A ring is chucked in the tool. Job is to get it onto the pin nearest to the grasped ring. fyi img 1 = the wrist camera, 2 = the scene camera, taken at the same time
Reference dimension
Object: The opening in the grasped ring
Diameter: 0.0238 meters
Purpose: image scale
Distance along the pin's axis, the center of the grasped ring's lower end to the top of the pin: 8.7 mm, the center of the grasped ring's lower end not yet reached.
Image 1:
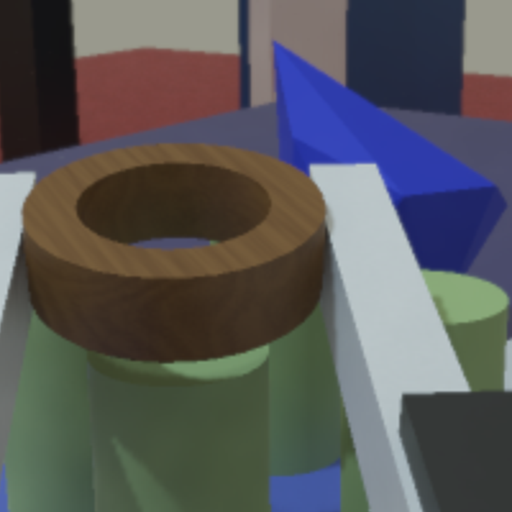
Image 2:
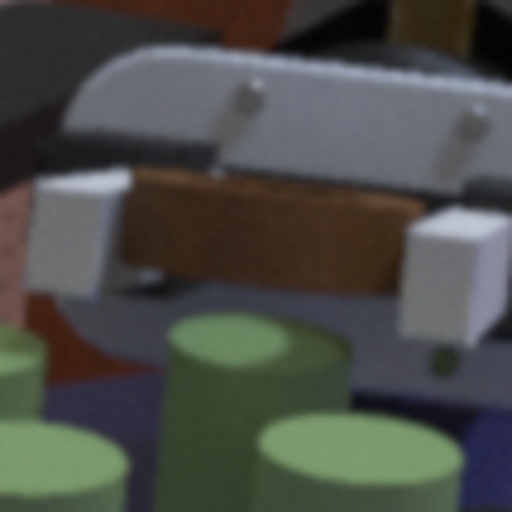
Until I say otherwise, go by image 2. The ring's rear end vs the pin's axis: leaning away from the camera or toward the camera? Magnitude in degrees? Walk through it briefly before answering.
If it were straight, the ring would be seen about 74° from end-on
It's seen about 86° from end-on
Its rear end leans 86 - 74 = 12° away from the camera, so its bottom points toward the camera
=> away, 12°
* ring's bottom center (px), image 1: (175, 281)
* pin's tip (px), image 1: (177, 349)
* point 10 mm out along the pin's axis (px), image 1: (175, 275)
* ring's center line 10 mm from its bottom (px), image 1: (173, 211)
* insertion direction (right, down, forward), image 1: [0.03, 0.96, 0.27]
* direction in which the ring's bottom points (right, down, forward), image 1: [0.02, 0.89, 0.46]
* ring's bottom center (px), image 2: (266, 277)
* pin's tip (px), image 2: (262, 341)
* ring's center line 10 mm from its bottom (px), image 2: (276, 197)
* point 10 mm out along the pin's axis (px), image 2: (270, 264)
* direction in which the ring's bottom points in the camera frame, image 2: [-0.12, 0.99, -0.03]
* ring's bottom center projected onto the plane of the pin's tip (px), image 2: (260, 344)
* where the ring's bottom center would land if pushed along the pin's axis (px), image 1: (177, 345)
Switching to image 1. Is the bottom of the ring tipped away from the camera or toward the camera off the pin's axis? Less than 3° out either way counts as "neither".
away
